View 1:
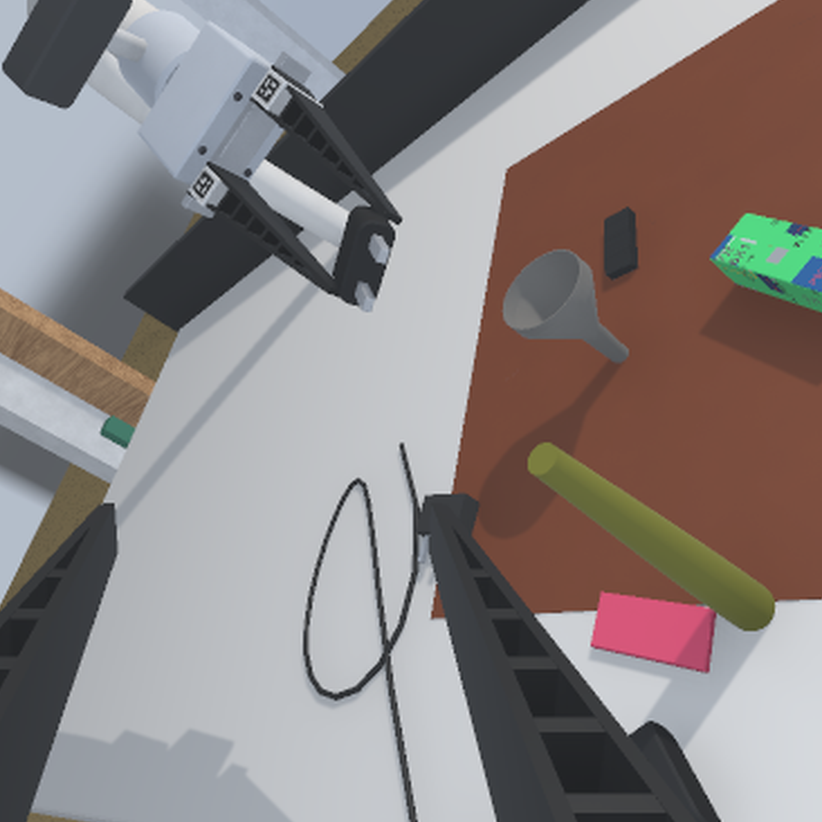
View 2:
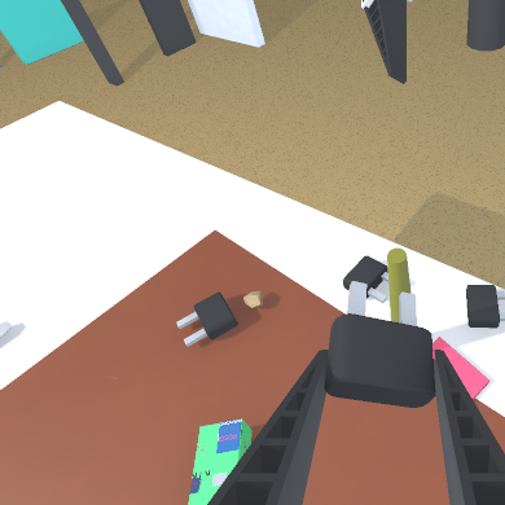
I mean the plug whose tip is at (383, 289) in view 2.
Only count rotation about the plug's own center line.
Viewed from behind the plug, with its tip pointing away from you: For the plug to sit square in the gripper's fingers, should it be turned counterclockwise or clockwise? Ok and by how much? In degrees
Counterclockwise, 22°
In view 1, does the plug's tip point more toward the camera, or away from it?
Toward
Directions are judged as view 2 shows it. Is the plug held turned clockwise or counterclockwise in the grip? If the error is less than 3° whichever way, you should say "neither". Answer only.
Clockwise
